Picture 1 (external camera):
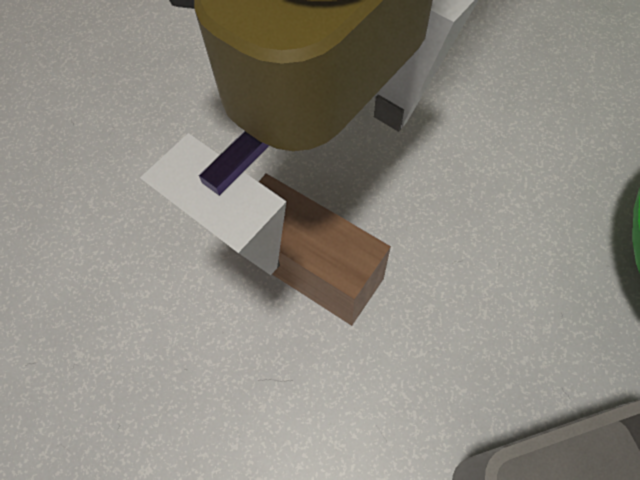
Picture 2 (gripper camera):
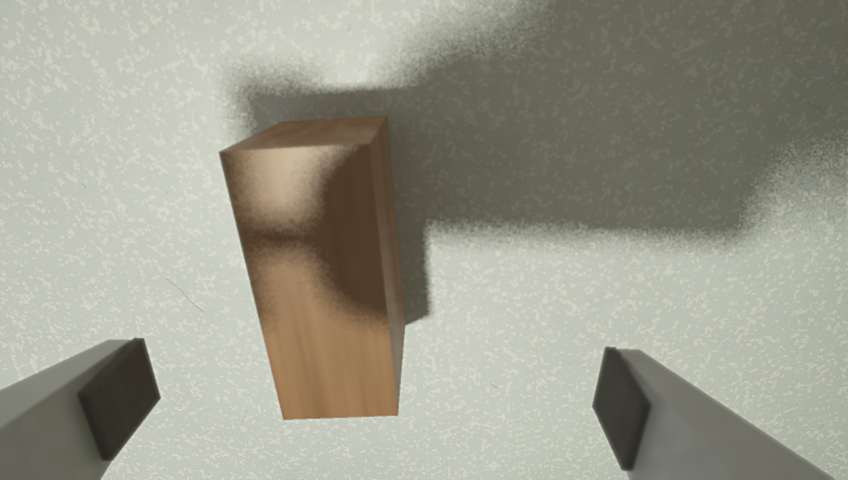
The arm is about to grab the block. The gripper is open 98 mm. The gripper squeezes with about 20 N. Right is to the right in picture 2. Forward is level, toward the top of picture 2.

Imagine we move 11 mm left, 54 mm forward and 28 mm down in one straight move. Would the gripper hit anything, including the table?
No.

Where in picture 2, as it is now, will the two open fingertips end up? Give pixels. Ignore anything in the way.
[123, 101] and [544, 109]

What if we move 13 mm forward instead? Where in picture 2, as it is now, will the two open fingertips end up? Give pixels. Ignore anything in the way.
[138, 318] and [607, 327]

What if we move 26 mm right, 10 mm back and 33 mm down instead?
[312, 323] and [641, 329]

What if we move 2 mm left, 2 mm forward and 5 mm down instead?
[157, 346] and [583, 354]

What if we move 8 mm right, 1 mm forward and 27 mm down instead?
[238, 300] and [592, 307]
